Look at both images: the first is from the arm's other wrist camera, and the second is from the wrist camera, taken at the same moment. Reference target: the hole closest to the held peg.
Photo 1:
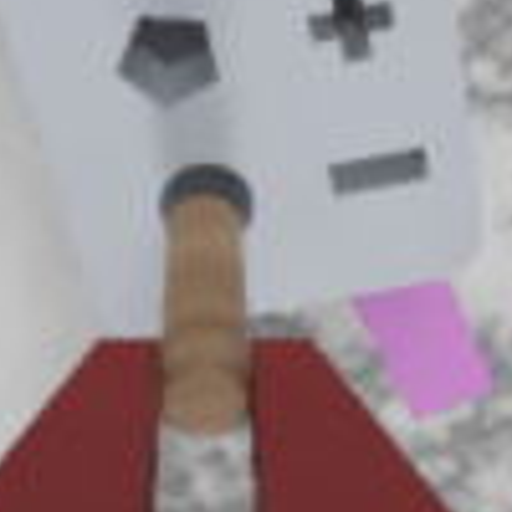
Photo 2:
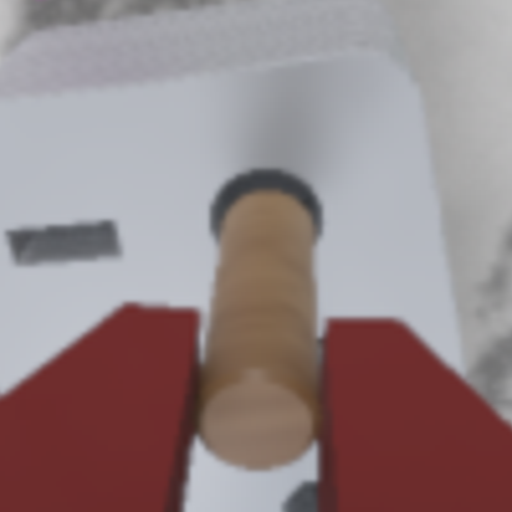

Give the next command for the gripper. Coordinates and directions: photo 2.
It's lined up and straight, so slide it straight in.
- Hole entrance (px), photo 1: (206, 206)
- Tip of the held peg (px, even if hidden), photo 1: (204, 227)
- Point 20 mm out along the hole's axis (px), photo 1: (207, 268)
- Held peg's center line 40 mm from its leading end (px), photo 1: (204, 376)
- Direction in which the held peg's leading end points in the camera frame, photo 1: [0.00, -0.58, 0.82]
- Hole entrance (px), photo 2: (266, 220)
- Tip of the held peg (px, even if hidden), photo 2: (268, 230)
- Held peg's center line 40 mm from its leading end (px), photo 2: (258, 394)
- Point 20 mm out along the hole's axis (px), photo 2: (262, 286)
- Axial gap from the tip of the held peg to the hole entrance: 5.4 mm
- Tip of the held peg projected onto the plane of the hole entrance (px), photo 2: (269, 213)
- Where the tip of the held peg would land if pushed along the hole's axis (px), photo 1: (204, 212)
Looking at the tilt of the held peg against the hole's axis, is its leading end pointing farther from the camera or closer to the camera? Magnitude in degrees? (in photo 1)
0 degrees
